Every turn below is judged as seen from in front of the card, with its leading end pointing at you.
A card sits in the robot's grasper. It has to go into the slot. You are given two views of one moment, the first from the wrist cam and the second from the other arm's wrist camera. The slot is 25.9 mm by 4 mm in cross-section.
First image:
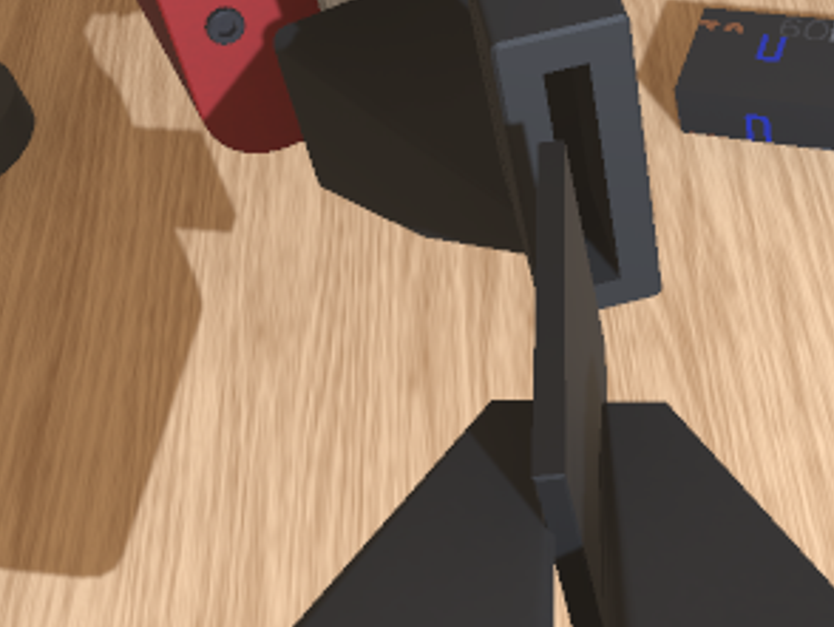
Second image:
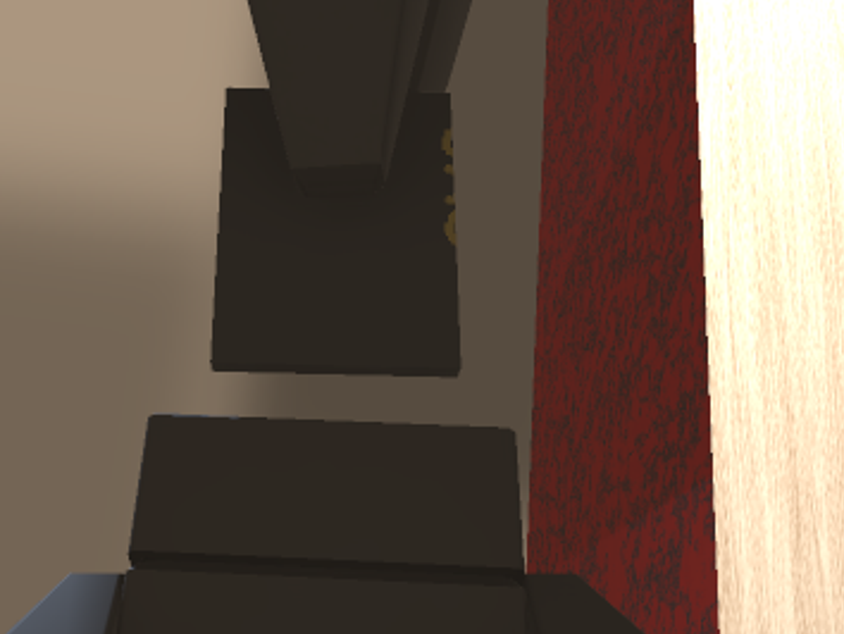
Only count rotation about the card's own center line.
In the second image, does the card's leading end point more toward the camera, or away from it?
Toward
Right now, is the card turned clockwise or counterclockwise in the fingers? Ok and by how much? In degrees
Clockwise, 10 degrees
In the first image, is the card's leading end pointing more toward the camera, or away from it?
Away
